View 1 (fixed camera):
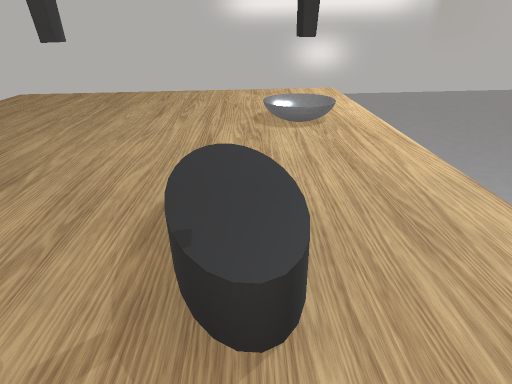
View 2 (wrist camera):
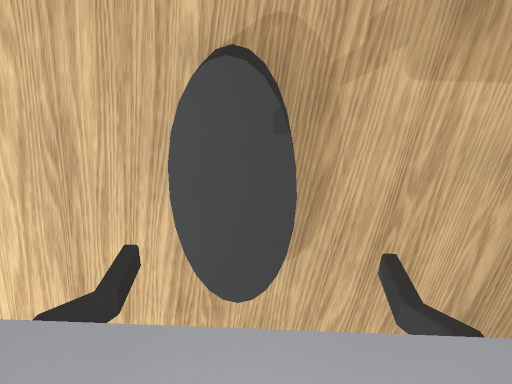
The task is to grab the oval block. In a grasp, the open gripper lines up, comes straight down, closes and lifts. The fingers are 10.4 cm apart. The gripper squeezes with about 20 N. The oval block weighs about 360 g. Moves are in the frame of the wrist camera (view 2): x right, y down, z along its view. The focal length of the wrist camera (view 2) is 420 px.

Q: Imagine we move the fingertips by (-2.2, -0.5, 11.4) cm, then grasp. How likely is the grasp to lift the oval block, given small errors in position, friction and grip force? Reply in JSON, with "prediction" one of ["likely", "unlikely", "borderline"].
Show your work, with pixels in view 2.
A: Open fingertips: (152, 223) and (300, 229)
Their height above the table: 1.7 cm
Way in: clear.
The fingers overlap it by 2.1 cm from their tips.
Width at the pads: 7.2 cm
Once gripped, the pads press on it about 10° from head-on.
Weight: about 360 g
Center of mass: (235, 183), 3.5 cm horizontally from the middle of where it's gripped
The pads can hold that.
Answer: {"prediction": "likely"}
